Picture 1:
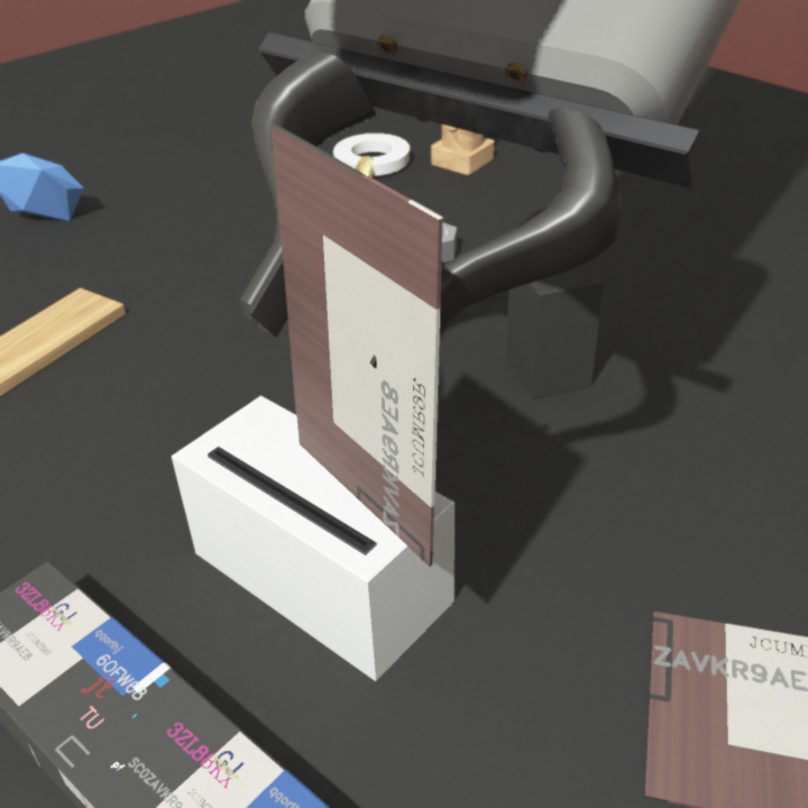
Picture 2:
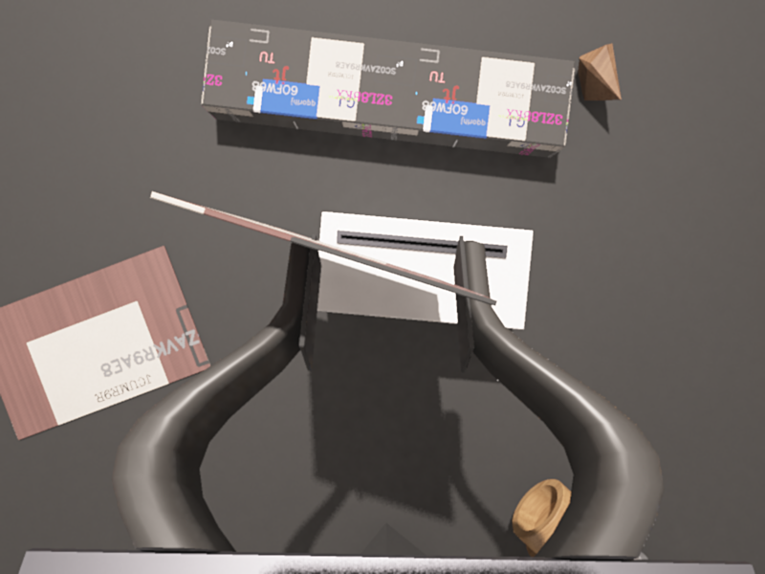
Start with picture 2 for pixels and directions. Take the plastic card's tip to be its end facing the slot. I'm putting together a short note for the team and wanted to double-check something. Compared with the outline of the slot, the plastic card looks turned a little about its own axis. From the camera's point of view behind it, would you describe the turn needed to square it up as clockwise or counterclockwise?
Counterclockwise
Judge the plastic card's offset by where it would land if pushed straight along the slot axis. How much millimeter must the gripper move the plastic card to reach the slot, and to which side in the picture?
21 mm to the right
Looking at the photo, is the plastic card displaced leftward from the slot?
Yes
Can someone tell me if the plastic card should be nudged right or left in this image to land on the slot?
It should be nudged right.
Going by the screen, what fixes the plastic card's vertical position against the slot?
Bring it higher
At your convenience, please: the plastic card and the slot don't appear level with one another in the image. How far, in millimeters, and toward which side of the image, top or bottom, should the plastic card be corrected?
Toward the top, 4 mm
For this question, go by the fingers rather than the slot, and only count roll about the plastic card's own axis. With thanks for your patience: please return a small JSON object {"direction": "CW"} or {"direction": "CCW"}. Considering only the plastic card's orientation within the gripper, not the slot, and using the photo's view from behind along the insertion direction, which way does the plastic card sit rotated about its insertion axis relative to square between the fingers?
{"direction": "CW"}
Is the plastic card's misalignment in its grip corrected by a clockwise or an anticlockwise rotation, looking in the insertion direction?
Anticlockwise
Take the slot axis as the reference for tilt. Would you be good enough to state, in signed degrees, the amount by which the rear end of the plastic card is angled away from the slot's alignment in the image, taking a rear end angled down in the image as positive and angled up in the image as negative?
+2°
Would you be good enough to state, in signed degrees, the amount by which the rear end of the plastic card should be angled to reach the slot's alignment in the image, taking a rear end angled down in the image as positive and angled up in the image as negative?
-2°
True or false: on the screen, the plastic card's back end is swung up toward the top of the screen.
False
